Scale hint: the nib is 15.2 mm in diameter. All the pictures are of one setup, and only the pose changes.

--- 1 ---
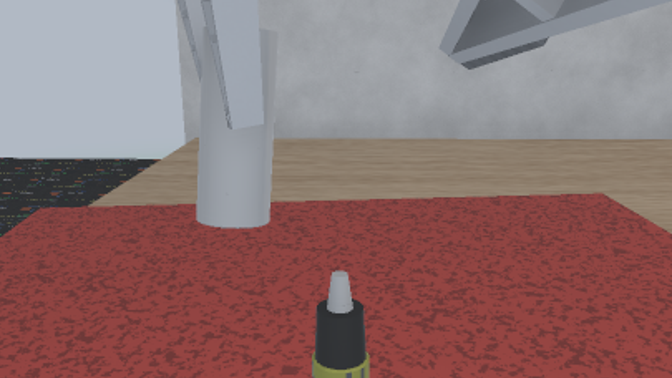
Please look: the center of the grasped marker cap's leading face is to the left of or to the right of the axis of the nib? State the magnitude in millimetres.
28.2 mm left

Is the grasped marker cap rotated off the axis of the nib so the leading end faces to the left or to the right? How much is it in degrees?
5 degrees left

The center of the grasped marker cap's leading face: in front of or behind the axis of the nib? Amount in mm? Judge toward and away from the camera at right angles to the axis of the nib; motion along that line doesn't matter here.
12.9 mm in front

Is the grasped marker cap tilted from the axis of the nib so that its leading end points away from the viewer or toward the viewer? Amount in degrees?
7 degrees toward

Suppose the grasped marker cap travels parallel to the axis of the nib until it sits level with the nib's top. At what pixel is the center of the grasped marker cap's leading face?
[237, 297]

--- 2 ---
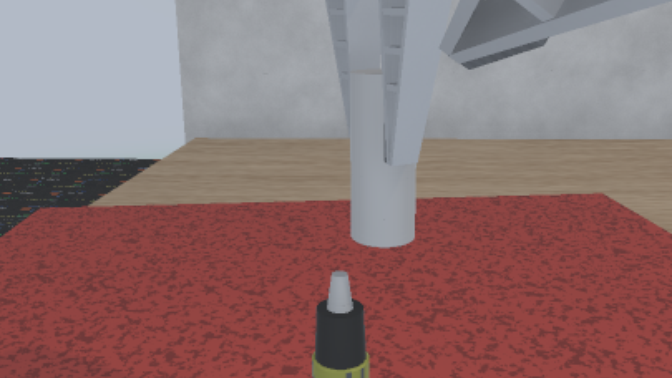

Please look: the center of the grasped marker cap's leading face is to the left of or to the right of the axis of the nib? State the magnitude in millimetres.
12.5 mm right

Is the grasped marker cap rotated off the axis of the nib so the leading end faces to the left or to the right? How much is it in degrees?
0 degrees

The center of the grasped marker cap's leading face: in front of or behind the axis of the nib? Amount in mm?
6.4 mm behind

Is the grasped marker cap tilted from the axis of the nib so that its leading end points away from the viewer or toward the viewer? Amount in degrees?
0 degrees

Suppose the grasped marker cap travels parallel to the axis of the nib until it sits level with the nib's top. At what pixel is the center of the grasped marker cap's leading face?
[382, 265]

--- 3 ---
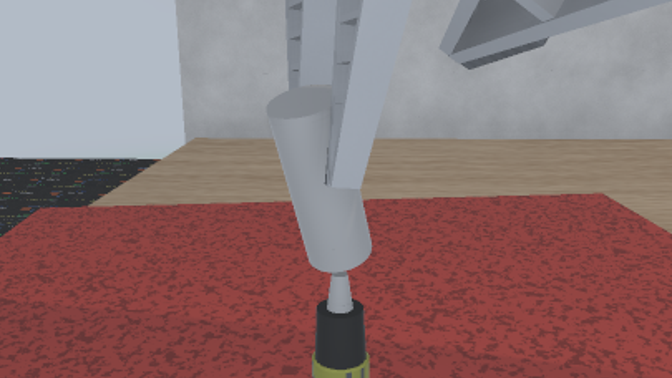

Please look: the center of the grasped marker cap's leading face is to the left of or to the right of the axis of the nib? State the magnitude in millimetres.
0.2 mm right

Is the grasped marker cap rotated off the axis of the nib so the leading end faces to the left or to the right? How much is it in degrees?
11 degrees right

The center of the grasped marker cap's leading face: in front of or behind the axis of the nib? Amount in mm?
0.2 mm behind

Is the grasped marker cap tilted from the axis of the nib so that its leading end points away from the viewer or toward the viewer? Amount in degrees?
17 degrees away

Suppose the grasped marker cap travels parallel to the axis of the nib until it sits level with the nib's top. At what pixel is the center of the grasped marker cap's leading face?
[340, 273]

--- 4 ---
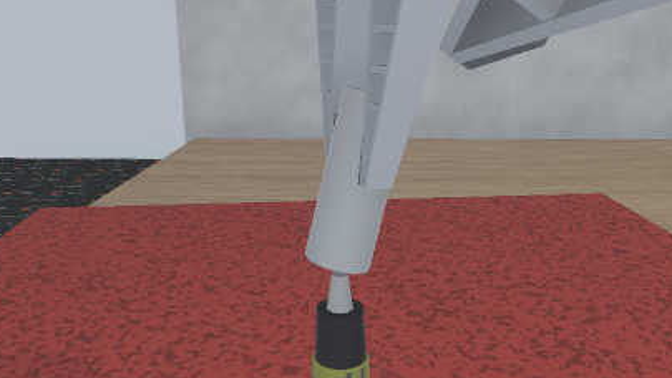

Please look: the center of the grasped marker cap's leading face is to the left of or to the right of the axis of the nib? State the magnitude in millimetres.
0.7 mm left

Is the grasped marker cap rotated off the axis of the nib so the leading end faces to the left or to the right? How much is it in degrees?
14 degrees left

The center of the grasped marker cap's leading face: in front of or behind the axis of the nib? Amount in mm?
3.6 mm in front

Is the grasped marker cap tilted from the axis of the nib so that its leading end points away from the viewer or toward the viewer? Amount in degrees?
4 degrees toward

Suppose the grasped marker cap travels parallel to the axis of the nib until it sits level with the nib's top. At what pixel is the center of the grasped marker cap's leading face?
[337, 279]

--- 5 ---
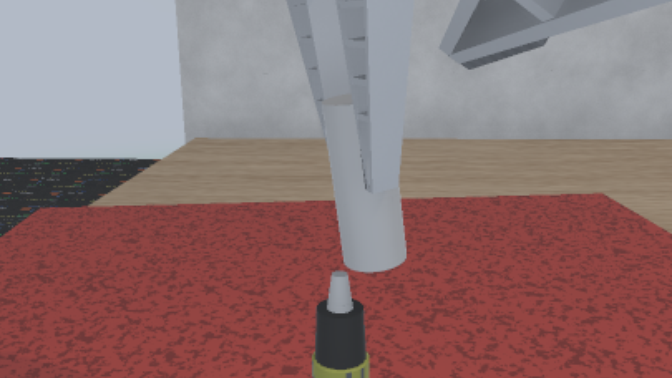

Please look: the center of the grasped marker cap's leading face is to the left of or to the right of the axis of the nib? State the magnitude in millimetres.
10.3 mm right

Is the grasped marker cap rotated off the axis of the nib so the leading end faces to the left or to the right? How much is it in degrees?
7 degrees right

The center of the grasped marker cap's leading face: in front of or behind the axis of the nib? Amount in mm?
5.2 mm behind

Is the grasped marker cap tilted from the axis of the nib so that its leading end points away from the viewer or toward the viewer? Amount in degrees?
2 degrees away

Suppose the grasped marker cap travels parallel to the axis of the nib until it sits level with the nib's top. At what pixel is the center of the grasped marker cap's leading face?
[375, 267]

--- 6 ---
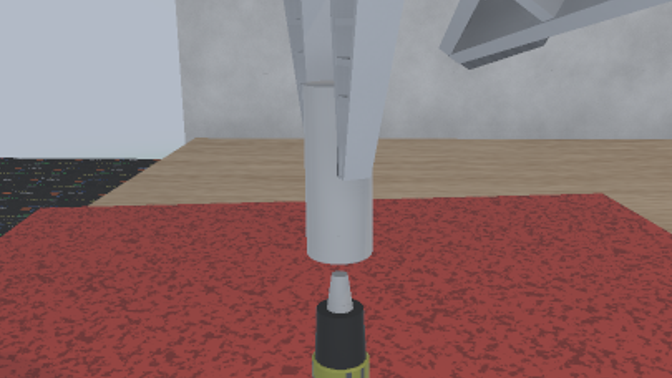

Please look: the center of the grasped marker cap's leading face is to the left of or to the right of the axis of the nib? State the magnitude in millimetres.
0.0 mm

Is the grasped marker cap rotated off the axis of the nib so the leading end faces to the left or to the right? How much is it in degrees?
0 degrees

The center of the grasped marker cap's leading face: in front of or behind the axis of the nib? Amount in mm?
0.0 mm

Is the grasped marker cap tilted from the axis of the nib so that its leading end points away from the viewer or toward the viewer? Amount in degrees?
0 degrees

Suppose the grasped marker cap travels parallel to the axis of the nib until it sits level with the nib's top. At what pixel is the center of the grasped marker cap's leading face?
[339, 273]

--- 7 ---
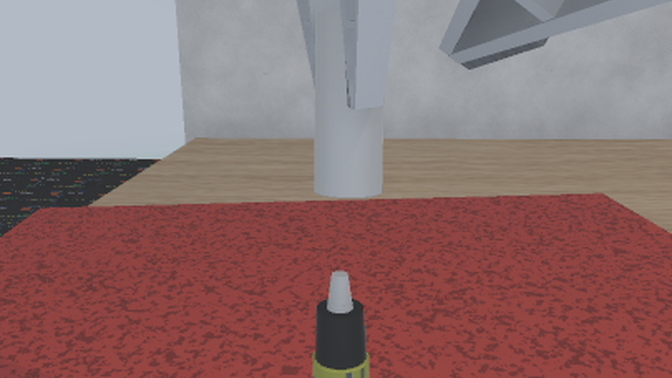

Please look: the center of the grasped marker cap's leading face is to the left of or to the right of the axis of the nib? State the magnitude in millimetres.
2.5 mm right

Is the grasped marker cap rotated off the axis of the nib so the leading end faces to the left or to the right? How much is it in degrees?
1 degree left

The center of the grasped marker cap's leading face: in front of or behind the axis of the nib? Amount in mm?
1.6 mm in front

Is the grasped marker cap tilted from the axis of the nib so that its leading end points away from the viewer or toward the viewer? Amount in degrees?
6 degrees toward

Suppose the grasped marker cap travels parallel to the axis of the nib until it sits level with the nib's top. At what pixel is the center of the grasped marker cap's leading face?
[348, 276]

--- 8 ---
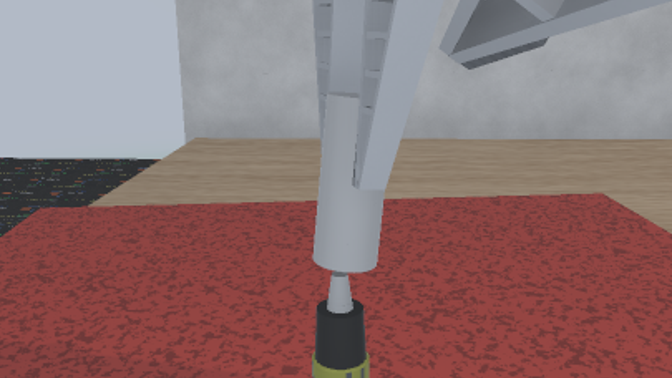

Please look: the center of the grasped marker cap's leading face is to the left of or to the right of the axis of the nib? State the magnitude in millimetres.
1.5 mm right

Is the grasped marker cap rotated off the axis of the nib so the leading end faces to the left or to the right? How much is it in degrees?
6 degrees left

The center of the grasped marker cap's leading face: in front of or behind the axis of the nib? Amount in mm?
2.0 mm behind

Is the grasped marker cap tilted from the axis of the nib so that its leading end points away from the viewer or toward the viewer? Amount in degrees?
3 degrees toward

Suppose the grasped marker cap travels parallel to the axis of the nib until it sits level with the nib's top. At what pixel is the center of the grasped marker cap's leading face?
[344, 271]
